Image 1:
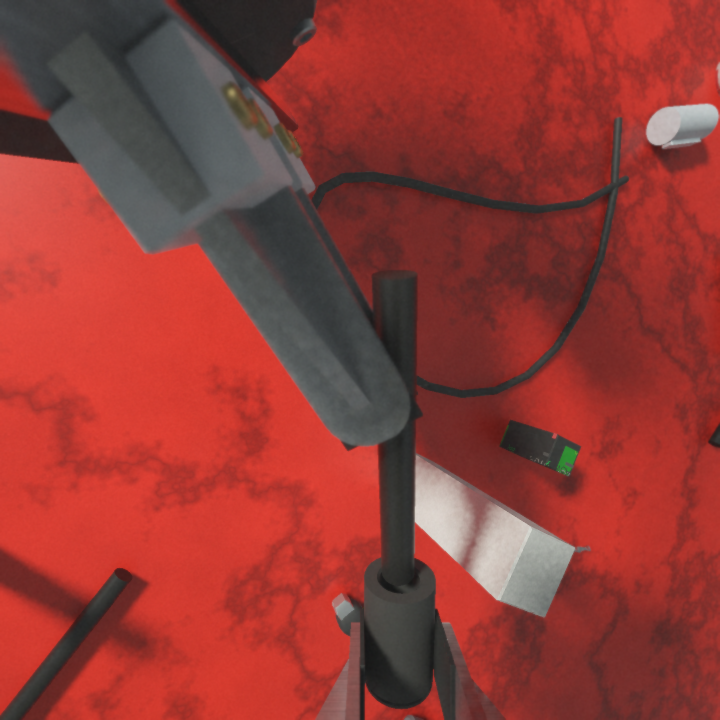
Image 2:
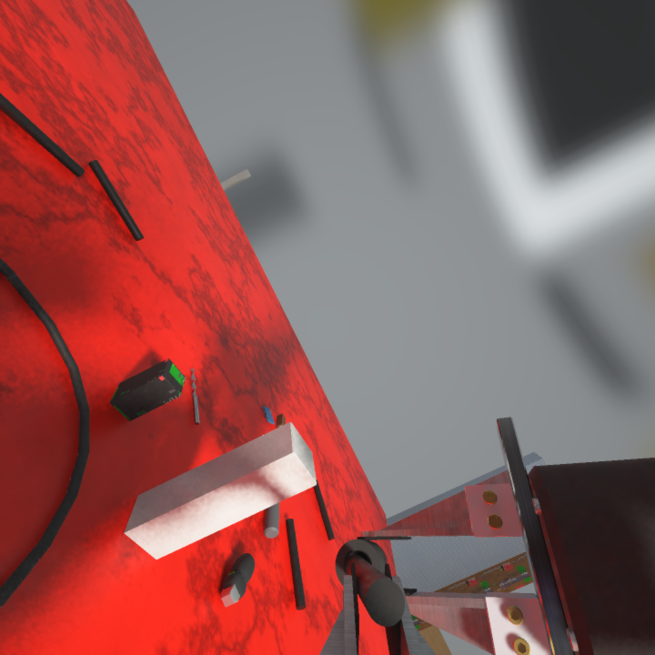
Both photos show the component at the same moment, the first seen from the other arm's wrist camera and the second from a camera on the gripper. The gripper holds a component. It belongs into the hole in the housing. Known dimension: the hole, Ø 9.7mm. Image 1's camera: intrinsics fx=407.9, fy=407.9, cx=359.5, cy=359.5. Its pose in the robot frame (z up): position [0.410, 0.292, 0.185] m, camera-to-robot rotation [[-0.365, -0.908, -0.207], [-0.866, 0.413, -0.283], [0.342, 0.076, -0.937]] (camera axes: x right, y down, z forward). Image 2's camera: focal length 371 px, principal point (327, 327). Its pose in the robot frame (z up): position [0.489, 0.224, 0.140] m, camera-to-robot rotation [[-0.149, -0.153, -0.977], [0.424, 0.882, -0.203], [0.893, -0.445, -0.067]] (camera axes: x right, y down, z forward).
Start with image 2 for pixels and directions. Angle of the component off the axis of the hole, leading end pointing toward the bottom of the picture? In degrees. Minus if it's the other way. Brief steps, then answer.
Leading end at (355, 566)
50 mm back along its center line: (372, 586)
If it were straight, that would be at (323, 576)
The difference has a component of 10.5 px toward the bottom of the picture
At about 4.84 px/mm, that's 10.5 / 4.84 = 2.2 mm
Its back end leans asin(2.2 / 50) = 3° that way, so its leading end points toward the top of the picture
Answer: -3
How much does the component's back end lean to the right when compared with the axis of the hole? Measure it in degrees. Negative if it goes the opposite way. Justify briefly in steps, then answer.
Leading end at (355, 566)
50 mm back along its center line: (372, 586)
If it were straight, that would be at (323, 576)
The difference has a component of 47.8 px to the right
At about 3.94 px/mm, that's 47.8 / 3.94 = 12.1 mm
Its back end leans asin(12.1 / 50) = 14° that way, so its leading end points to the left
Answer: 14
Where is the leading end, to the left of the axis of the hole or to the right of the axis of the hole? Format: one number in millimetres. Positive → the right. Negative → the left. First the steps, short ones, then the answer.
Leading end at (355, 566), hole at (357, 565)
Gap along the axis ≈ 1.1 mm
Pushed straight in, it lands at (355, 566)
Its miss has a component of 1.9 px to the left
Scale that way ≈ 2.69 px/mm
Offset = 1.9 / 2.69 = 0.7 mm
Answer: -0.7
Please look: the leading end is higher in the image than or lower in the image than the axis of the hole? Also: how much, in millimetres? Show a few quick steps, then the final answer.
Leading end at (355, 566), hole at (357, 565)
Gap along the axis ≈ 1.1 mm
Pushed straight in, it lands at (355, 566)
Its miss has a component of 1.1 px toward the bottom of the picture
Scale that way ≈ 3.23 px/mm
Offset = 1.1 / 3.23 = 0.3 mm
Answer: lower, 0.3 mm
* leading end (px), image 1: (398, 571)
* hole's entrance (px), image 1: (399, 577)
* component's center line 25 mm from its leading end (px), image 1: (397, 487)
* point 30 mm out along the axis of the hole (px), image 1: (401, 456)
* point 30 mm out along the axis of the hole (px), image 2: (341, 570)
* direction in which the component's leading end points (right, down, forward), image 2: [-0.02, 0.47, 0.88]
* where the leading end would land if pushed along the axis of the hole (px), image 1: (398, 575)
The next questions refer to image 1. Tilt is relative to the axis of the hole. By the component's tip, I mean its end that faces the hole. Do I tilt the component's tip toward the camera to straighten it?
Yes.
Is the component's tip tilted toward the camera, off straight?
No.
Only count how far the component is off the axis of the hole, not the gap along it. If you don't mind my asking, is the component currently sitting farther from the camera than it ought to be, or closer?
farther
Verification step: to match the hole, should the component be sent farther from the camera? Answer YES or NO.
NO
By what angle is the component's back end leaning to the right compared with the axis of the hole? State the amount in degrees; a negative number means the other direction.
-1
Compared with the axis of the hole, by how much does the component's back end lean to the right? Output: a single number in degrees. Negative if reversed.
-1
